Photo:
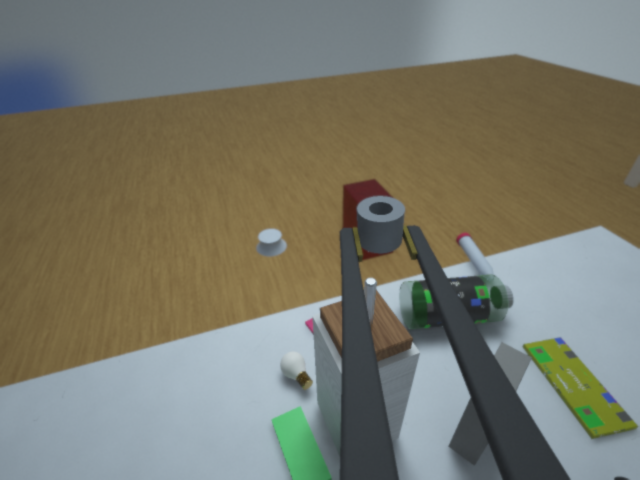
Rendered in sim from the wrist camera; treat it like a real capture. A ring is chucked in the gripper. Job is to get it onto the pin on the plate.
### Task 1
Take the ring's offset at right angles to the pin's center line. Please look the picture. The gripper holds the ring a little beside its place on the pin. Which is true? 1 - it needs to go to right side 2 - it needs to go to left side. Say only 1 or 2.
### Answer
2
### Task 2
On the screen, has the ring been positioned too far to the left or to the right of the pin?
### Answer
It has been positioned too far to the right.
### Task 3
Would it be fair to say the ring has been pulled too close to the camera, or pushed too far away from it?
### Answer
pulled
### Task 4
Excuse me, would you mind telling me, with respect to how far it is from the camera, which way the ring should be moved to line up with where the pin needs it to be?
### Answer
Farther from the camera
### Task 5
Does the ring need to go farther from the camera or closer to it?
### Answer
Farther from the camera, by 2.6 mm.
